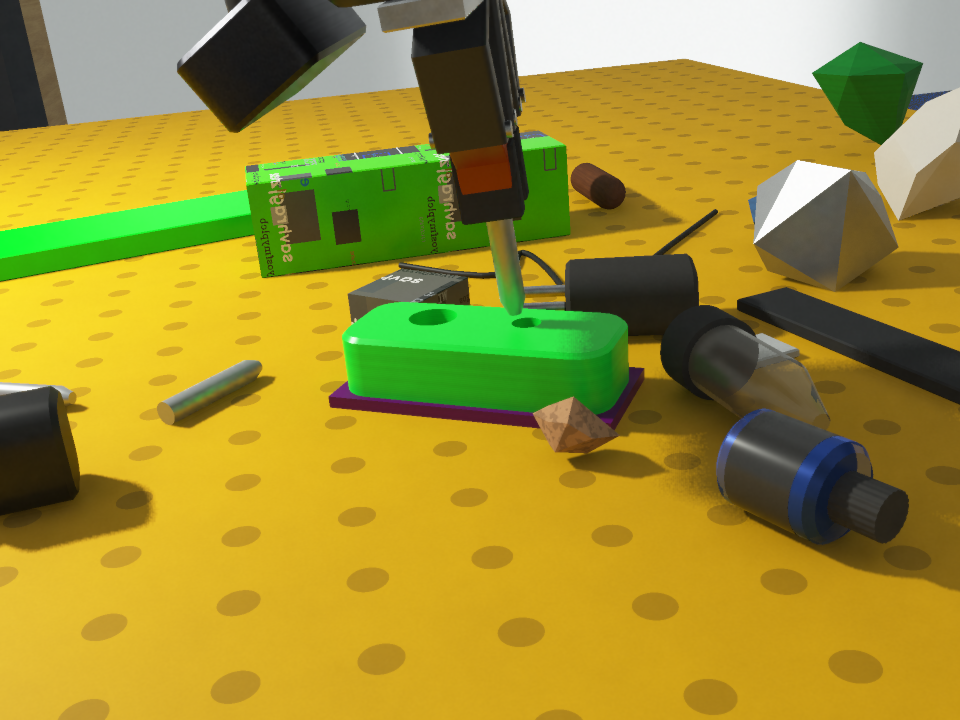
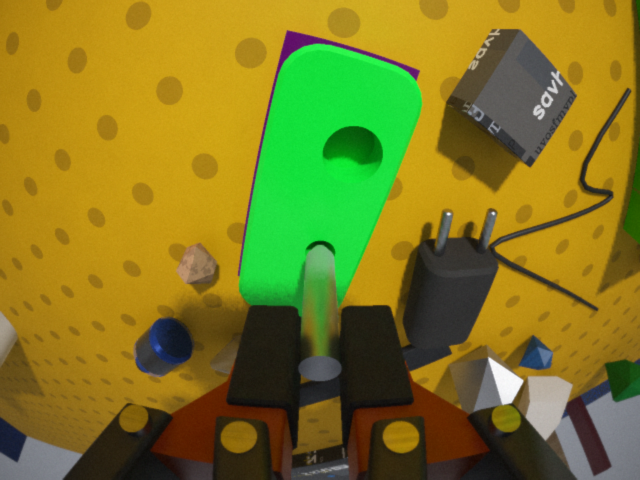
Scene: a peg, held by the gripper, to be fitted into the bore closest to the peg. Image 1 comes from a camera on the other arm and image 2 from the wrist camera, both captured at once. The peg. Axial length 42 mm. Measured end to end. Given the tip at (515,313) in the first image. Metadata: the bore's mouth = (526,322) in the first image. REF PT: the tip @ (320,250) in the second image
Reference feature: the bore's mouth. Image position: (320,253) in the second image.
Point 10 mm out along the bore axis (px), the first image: (524,292)
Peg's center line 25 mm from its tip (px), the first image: (502,237)
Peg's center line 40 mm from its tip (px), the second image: (320,359)
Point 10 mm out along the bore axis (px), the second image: (321,274)
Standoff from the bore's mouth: 3 mm
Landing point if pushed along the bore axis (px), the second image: (319,244)
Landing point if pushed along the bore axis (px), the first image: (515,323)

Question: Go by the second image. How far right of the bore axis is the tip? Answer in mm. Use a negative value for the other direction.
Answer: 0

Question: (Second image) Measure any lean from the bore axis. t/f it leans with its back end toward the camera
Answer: true

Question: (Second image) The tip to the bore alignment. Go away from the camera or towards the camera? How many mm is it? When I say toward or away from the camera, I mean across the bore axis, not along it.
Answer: Away, 3 mm

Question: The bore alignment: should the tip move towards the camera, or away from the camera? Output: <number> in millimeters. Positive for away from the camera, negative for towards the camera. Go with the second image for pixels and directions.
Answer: +3

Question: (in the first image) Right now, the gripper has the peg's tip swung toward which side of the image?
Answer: Right

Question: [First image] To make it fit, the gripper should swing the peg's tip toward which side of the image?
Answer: Left

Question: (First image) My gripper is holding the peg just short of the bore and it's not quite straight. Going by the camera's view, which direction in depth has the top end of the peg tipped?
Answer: Toward the camera

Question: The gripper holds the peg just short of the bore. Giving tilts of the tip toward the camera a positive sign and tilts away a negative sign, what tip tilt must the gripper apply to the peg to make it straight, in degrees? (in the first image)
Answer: +2°

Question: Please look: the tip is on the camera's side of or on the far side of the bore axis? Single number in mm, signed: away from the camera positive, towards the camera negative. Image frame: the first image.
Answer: 0

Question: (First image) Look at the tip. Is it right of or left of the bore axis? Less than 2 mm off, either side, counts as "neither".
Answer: Left

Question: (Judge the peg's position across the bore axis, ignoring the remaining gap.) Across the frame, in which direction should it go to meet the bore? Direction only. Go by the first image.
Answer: right
